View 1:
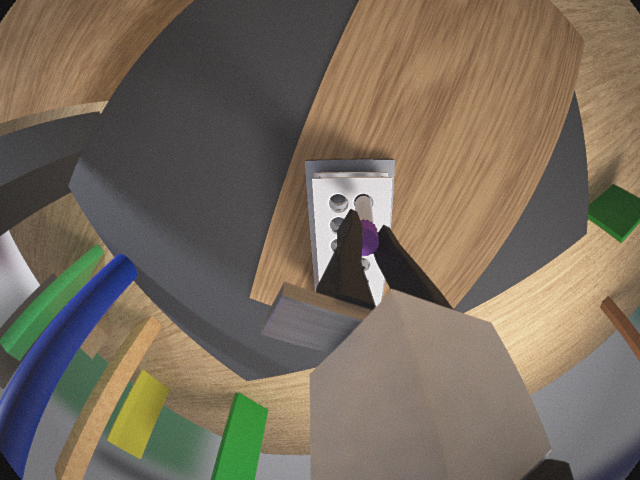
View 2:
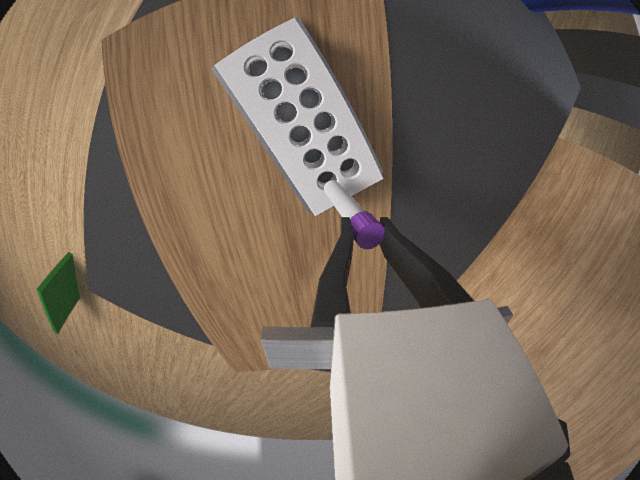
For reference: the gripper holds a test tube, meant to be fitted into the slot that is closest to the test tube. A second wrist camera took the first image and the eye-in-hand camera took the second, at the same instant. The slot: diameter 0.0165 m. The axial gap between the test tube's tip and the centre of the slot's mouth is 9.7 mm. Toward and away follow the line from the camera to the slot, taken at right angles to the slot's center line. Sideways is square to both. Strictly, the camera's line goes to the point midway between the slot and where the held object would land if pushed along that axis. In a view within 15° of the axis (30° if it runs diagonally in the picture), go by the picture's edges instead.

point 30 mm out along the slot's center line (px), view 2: (334, 194)
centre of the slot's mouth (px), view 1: (363, 202)
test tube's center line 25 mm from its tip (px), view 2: (341, 199)
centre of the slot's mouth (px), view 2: (327, 181)
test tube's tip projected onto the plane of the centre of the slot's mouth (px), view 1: (362, 199)
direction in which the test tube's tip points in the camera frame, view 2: [-0.25, -0.52, 0.82]

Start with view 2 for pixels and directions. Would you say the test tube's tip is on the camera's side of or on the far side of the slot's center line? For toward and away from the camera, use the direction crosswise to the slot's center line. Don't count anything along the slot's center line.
far side
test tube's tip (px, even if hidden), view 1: (363, 203)
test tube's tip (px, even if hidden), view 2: (331, 187)
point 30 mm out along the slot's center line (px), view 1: (366, 216)

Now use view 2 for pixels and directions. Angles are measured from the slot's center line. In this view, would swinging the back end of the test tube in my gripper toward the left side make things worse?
No

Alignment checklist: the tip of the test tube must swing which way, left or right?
right

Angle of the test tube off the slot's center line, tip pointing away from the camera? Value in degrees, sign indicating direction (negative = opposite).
-3

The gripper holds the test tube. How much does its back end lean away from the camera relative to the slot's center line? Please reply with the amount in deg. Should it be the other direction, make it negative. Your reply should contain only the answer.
3
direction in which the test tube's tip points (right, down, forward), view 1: [0.16, -0.41, 0.90]
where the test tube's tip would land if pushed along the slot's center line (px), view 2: (329, 183)
